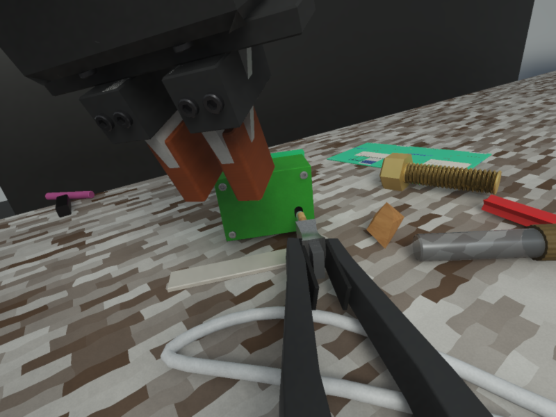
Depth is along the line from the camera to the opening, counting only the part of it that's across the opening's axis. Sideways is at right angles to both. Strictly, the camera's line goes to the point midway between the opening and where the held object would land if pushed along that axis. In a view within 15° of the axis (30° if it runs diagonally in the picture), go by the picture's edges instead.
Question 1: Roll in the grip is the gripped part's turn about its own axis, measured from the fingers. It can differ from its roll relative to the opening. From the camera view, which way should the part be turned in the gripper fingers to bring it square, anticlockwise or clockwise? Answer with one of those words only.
clockwise
